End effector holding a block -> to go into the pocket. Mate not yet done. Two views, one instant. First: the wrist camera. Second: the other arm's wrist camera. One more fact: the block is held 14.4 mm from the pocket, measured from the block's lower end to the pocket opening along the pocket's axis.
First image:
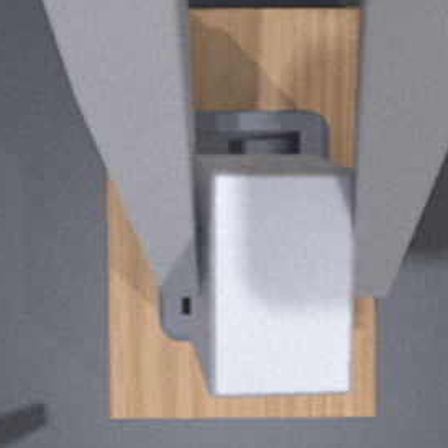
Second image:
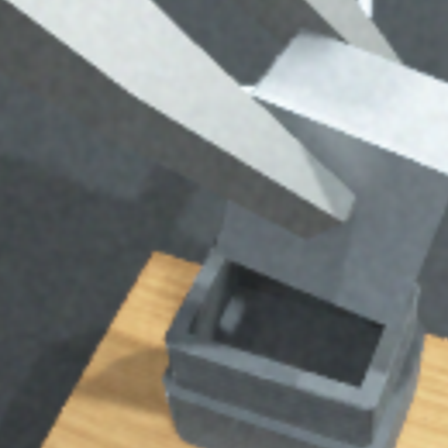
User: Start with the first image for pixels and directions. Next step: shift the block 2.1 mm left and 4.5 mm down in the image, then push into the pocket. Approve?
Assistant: Not yet. That move goes the wrong way. Tilt the block's rear end 9 degrees left and 9 degrees up in the image, pivoting on its leading end. Move the block 2.1 mm left and 4.5 mm up in the image. Then guide it straight in.
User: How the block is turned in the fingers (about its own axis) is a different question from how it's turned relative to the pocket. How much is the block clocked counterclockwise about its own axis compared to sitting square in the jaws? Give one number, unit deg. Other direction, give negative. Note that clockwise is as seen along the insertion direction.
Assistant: -1
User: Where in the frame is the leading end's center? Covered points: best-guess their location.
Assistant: (250, 249)
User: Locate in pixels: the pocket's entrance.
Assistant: (240, 222)
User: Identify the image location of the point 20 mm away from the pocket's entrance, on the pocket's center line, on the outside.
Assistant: (234, 216)
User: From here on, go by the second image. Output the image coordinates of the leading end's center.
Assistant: (324, 255)
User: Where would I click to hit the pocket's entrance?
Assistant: (293, 312)
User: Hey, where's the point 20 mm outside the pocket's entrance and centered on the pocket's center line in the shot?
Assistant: (290, 234)
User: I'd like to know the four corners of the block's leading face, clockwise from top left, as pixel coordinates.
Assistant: (264, 189), (421, 254), (390, 327), (222, 256)
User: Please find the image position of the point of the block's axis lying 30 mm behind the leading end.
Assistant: (373, 98)
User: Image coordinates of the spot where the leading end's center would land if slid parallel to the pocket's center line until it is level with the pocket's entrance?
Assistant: (324, 310)
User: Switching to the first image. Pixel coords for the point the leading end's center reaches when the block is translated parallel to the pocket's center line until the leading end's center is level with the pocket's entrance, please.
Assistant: (254, 251)
